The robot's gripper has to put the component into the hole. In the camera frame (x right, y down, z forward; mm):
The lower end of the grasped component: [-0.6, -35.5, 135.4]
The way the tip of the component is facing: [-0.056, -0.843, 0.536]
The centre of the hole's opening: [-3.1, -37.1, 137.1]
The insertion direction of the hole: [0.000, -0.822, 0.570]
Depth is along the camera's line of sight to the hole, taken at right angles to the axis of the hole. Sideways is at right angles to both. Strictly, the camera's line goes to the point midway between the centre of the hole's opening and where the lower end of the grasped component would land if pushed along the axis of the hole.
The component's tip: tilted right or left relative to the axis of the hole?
Left

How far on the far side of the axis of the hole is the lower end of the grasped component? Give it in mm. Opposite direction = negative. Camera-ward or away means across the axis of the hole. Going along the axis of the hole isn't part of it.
-0.6

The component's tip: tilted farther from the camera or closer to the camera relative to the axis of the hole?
Closer

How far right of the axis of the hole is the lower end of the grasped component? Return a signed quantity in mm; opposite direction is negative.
2.5
